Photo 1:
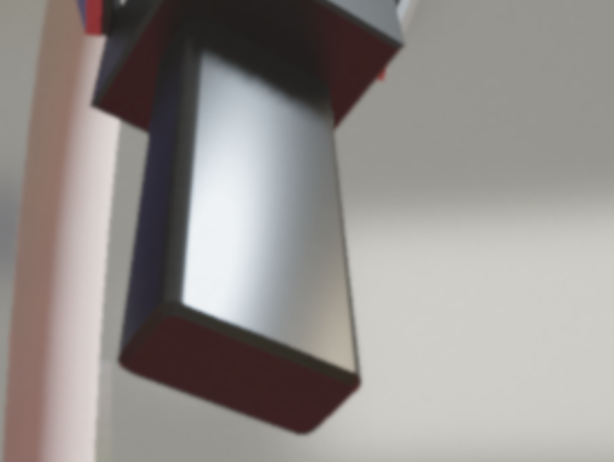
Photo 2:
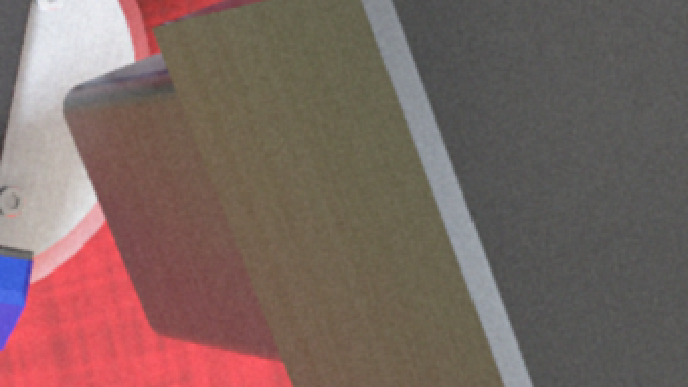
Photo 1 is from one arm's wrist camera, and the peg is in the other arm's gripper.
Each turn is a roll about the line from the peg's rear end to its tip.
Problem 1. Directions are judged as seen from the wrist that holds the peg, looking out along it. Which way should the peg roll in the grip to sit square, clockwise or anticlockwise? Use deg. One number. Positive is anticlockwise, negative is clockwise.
-23
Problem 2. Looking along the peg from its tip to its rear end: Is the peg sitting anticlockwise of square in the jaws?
no
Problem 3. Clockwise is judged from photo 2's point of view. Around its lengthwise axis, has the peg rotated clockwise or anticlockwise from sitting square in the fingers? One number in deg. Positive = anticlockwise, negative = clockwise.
23
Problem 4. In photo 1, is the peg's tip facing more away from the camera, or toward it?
toward
